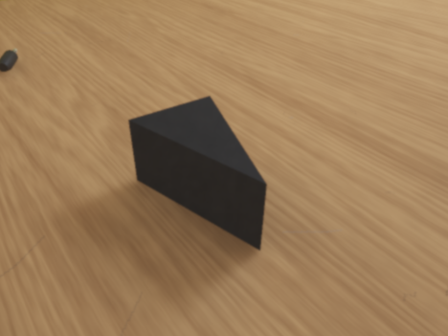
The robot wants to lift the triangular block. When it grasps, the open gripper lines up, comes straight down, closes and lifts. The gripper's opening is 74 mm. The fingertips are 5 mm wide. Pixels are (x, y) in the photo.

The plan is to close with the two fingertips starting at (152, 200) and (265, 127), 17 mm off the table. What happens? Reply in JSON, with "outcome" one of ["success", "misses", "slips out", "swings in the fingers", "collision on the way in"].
{"outcome": "success"}
